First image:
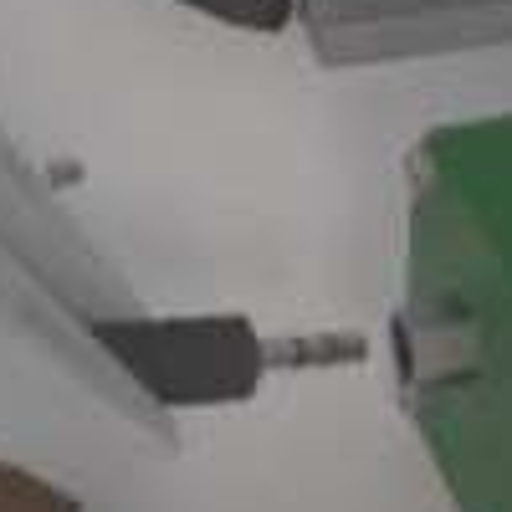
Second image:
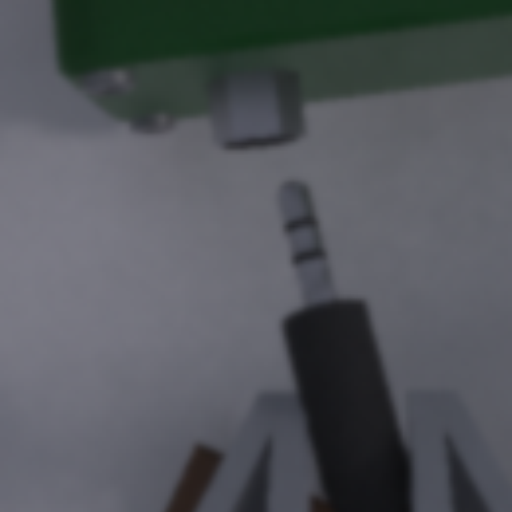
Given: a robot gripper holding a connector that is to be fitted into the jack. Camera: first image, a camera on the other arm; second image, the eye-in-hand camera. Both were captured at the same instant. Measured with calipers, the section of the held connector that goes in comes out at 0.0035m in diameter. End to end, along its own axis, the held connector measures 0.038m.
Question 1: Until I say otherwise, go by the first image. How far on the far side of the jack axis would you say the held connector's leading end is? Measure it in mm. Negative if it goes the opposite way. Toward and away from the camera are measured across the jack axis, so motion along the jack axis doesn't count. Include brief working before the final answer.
The first image: tip at (363,346), jack at (402,350)
The second image: tip at (291,185), jack at (260,142)
Let g be the gap along the axis, d the offset away from the first image's camera, and s the offset downward in the first image
s ≈ -1.2 mm
In the first image it looks 3.8 mm out along the axis: 0.96 g + 0.27 d = 3.8
In the second image it looks 2.6 mm across the axis (right is positive): -0.69 d + 0.73 s = 2.6
Solving: g = 5.4 mm, d = -5.0 mm
Answer: -5.0

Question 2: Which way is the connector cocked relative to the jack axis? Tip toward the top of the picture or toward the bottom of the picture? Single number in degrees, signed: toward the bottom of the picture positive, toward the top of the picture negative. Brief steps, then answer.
Tip at (363,346)
20 mm back along its center line: (186,361)
If it were straight, that would be at (173,384)
The difference has a component of 19.7 px toward the top of the picture
At about 10.06 px/mm, that's 19.7 / 10.06 = 2.0 mm
Its tail end leans asin(2.0 / 20) = 6° that way, so its tip points toward the bottom of the picture
Answer: 6

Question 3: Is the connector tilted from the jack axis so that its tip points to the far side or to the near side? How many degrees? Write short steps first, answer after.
If it were straight, the connector would be seen about 75° from end-on
It's seen about 61° from end-on
Its tail end leans 75 - 61 = 14° to the near side, so its tip points to the far side
Answer: far side, 14°
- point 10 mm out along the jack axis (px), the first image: (311,368)
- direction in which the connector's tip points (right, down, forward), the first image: [0.93, -0.02, 0.38]
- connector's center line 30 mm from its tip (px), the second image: (363,467)
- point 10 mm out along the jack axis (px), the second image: (272,236)
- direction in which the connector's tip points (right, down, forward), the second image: [-0.26, -0.85, 0.45]
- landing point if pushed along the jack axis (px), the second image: (284,134)
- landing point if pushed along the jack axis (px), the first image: (413,336)
